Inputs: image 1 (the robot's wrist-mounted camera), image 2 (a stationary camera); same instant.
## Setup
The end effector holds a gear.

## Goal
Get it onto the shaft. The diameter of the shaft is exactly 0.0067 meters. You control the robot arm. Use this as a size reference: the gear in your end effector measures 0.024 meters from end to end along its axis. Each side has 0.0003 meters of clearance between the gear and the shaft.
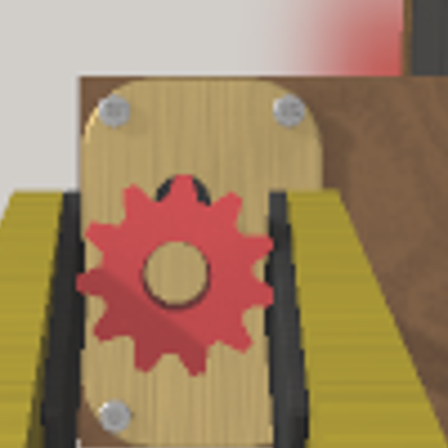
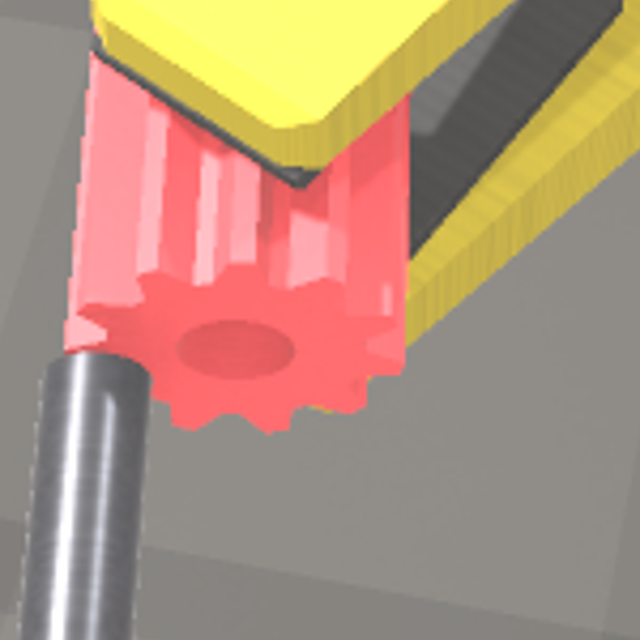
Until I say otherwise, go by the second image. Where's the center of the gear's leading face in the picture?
[235, 350]
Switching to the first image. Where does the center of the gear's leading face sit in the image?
[176, 272]
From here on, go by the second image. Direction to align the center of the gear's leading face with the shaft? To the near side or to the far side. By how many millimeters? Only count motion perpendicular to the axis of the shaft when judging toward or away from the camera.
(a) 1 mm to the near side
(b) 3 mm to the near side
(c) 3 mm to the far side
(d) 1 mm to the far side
d
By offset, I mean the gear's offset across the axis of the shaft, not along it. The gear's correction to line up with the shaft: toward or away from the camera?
Away
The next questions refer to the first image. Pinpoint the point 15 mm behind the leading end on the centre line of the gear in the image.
[176, 274]
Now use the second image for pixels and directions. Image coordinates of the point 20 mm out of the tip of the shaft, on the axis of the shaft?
[121, 98]
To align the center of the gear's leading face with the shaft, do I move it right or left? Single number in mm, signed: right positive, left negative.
-8
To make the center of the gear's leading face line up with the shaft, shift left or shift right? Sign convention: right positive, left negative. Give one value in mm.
-8
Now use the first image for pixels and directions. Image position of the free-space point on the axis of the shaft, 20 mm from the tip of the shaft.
[183, 196]
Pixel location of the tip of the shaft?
[182, 202]
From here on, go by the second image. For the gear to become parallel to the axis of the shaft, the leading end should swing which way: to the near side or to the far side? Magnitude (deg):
0 degrees
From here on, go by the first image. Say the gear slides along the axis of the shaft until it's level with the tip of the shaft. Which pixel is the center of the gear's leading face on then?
[176, 272]
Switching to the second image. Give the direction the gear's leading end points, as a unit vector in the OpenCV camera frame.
[0.02, 0.72, -0.69]
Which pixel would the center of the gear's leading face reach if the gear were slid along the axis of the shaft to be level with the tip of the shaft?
[234, 374]
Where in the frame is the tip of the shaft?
[97, 379]
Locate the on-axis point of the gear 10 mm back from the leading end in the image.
[244, 207]
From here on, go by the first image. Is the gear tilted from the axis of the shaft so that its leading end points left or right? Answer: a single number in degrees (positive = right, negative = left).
0
